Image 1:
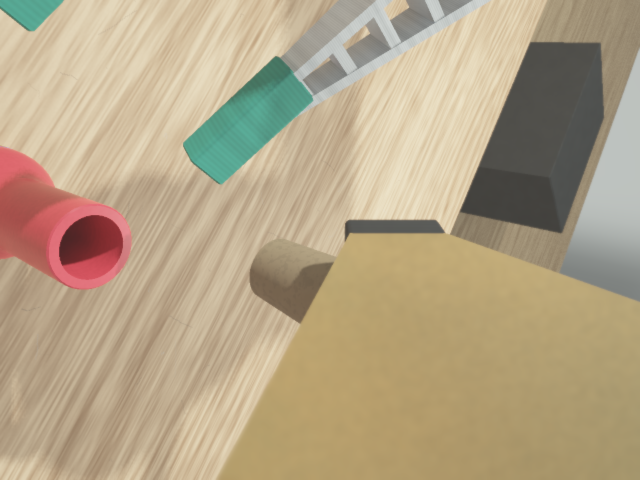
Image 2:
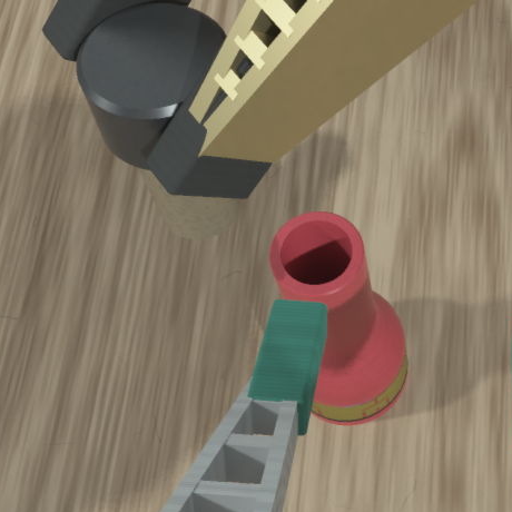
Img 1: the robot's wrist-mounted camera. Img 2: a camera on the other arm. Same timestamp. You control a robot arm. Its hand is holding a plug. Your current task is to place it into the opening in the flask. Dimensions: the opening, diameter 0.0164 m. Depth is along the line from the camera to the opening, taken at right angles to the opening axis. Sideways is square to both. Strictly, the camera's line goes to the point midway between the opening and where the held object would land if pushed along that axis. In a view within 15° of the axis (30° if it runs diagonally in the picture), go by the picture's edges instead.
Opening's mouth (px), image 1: (92, 247)
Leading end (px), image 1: (274, 268)
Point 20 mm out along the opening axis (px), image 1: (139, 269)
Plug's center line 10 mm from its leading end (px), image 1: (305, 284)
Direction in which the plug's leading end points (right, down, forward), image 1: [-0.72, -0.29, 0.63]
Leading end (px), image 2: (200, 206)
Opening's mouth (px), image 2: (316, 252)
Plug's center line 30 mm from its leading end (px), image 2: (166, 97)
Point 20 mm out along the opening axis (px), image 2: (304, 209)
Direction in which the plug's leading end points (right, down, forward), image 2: [-0.03, 0.48, 0.88]
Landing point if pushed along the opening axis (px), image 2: (246, 301)
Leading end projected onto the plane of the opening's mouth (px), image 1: (159, 227)

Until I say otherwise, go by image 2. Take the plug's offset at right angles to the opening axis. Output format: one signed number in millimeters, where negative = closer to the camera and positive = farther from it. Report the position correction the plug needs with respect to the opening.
5.5

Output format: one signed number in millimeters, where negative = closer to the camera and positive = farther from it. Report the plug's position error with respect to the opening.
-5.5

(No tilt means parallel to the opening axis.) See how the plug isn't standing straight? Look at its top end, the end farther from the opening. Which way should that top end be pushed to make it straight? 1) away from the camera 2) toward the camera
2
